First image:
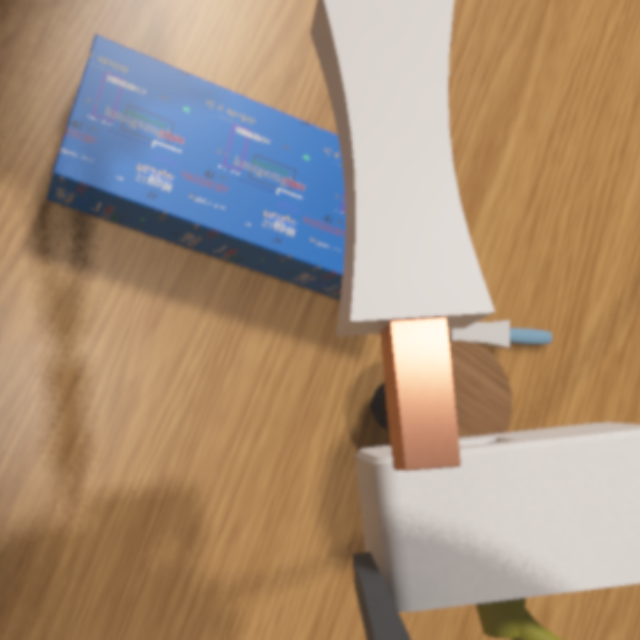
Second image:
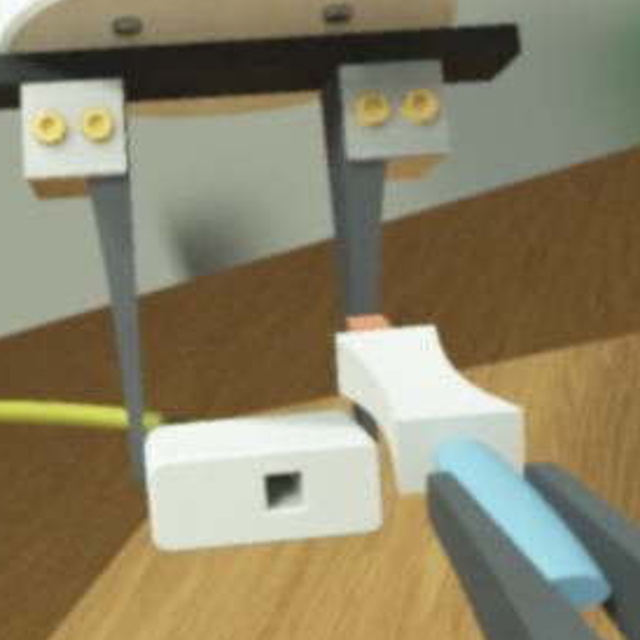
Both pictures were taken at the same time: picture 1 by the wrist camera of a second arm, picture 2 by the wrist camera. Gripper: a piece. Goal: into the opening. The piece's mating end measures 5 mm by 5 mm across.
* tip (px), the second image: (364, 332)
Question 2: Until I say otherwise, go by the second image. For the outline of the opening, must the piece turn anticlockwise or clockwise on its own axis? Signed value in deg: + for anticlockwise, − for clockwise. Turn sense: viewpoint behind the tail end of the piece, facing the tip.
0
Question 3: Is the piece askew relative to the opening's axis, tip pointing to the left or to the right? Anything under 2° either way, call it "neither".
neither
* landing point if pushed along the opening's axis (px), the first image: (426, 473)
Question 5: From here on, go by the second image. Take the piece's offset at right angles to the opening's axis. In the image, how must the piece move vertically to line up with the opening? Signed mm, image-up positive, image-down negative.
-25 mm
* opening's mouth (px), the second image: (285, 492)
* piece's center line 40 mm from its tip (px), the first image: (384, 61)
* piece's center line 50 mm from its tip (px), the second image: (473, 469)
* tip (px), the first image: (426, 468)
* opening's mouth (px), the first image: (481, 441)
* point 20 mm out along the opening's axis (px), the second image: (310, 544)
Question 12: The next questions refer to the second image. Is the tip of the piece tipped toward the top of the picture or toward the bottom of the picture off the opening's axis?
up
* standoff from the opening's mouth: 0 mm
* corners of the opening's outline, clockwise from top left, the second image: (264, 475), (302, 472), (305, 508), (267, 512)
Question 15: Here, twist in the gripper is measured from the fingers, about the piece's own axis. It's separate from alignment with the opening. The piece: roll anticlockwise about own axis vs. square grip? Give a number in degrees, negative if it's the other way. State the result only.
0
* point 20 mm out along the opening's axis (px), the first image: (463, 282)
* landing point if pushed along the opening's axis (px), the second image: (364, 331)
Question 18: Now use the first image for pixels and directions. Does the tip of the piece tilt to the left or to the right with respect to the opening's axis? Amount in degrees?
0°
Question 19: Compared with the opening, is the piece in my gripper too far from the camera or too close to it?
It's too close to the camera.
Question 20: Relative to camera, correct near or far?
Far
